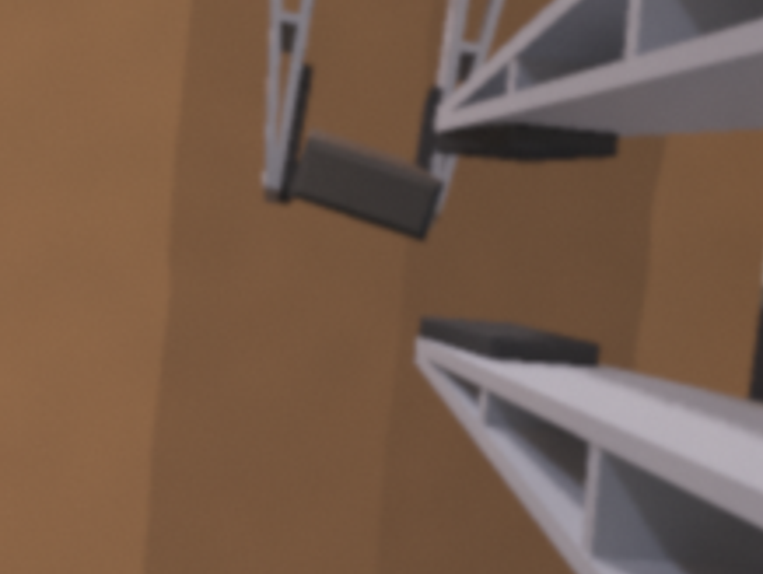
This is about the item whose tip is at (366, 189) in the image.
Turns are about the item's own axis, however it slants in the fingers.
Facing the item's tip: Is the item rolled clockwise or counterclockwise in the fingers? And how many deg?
9° clockwise

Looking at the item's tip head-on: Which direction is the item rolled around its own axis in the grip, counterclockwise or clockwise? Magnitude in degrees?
9° clockwise

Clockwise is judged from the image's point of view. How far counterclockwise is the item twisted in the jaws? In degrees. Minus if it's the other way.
-9

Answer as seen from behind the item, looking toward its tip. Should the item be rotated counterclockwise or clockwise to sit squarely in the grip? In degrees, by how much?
9° clockwise
